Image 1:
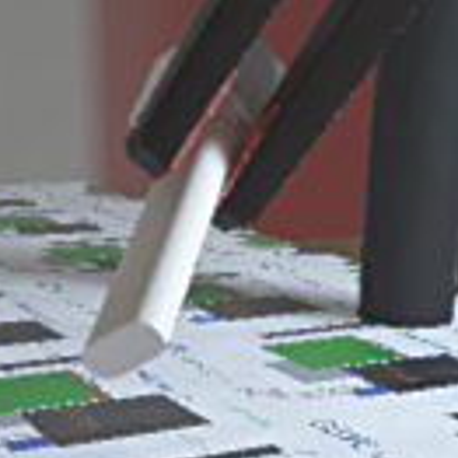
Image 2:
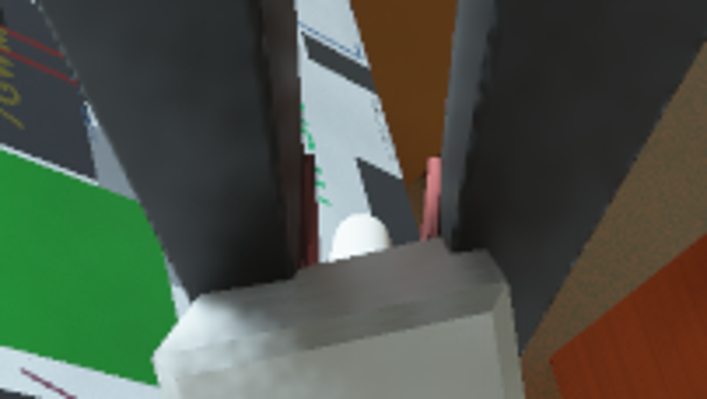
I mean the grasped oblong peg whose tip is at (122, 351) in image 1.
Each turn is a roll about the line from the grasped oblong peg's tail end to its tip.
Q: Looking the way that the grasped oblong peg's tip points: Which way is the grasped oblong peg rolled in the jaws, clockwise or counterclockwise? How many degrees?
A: Counterclockwise, 13.4°
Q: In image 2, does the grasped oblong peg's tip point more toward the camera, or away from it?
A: Away
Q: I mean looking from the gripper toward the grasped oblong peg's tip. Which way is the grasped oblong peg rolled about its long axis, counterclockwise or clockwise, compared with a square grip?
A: Counterclockwise
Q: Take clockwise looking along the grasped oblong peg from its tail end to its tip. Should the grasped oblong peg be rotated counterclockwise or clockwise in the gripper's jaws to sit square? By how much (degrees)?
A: Clockwise, 13.4°
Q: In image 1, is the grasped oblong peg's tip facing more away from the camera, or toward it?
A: Toward
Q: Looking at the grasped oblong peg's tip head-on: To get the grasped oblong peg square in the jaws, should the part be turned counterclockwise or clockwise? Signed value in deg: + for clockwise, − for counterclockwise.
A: -13.4
